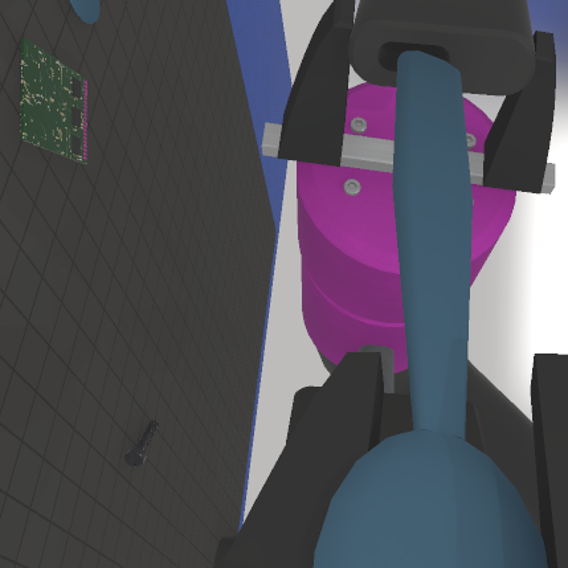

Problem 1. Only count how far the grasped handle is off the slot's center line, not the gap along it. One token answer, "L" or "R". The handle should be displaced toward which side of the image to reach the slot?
L
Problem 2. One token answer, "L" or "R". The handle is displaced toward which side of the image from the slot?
R
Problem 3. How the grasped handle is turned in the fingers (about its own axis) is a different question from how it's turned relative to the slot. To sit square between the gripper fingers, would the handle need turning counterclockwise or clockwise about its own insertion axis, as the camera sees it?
Counterclockwise
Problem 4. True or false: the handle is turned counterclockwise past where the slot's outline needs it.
False
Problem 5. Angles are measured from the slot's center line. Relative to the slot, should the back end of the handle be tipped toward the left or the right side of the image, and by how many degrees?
Toward the left side, 3 degrees
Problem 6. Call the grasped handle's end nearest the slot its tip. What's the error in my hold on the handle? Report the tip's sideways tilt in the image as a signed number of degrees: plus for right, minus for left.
-3°
